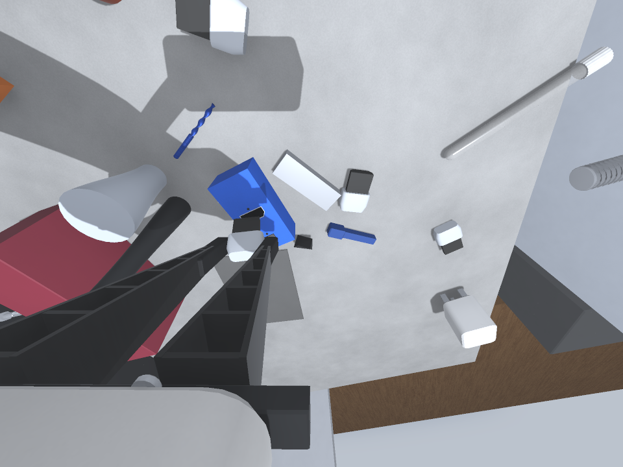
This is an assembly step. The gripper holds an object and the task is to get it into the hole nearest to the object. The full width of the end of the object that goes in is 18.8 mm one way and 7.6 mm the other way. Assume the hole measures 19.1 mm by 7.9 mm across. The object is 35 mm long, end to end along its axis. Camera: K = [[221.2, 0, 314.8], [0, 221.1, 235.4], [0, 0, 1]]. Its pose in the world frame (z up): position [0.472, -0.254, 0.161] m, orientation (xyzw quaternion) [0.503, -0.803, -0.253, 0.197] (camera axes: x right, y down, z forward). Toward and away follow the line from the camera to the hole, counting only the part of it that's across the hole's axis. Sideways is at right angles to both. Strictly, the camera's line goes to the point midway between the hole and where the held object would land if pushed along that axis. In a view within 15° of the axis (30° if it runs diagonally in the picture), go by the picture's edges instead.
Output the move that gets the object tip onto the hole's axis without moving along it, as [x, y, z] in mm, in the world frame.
[-0.6, -3.5, 0.0]
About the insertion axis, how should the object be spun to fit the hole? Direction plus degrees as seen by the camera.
CCW 24.3°
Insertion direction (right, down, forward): [-0.06, -0.60, 0.79]
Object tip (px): [247, 221]
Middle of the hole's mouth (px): [253, 215]
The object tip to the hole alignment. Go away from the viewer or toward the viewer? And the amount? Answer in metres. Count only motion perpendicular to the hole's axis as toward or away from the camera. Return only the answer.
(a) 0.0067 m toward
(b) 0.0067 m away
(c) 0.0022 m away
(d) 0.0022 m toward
d
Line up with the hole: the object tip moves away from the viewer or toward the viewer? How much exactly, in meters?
0.0022 m toward
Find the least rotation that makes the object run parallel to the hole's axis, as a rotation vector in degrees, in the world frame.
[-2, 10, 0]
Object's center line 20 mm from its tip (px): [246, 239]
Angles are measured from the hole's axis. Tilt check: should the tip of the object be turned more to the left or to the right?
right
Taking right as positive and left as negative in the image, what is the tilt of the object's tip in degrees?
-9.1°
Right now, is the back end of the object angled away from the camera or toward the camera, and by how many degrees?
Away from the camera, 4.9 degrees
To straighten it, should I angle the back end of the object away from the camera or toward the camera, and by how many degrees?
Toward the camera, 4.9 degrees
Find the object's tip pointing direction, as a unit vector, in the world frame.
[0.17, 0.04, -0.98]
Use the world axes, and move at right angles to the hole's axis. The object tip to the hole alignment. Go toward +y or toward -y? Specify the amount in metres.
0.0035 m -y
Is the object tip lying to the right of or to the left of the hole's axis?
Left
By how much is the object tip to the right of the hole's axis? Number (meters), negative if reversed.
-0.0027
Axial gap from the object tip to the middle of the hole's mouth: 0.0064 m
